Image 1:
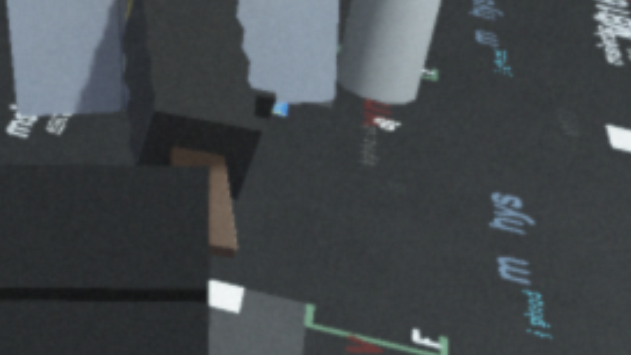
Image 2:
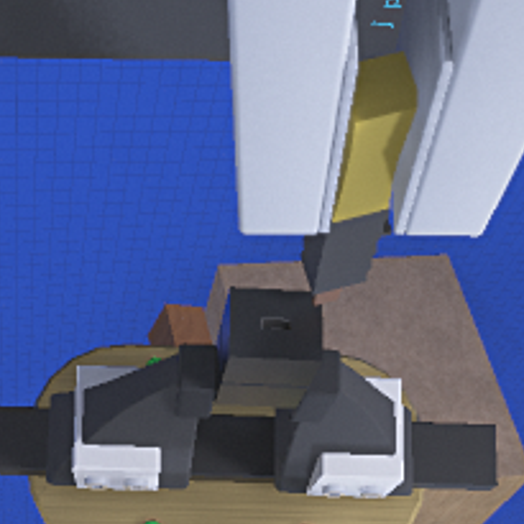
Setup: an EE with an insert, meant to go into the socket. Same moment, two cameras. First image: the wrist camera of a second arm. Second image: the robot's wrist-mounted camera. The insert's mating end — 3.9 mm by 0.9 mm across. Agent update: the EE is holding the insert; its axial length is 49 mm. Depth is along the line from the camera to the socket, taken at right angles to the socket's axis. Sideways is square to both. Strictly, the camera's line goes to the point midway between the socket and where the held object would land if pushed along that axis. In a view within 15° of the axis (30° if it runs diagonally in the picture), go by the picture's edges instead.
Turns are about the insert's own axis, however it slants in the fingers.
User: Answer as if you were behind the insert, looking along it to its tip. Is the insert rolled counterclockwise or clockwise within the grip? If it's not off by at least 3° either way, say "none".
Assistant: Counterclockwise
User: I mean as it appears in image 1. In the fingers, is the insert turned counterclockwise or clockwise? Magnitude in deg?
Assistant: Clockwise, 16°
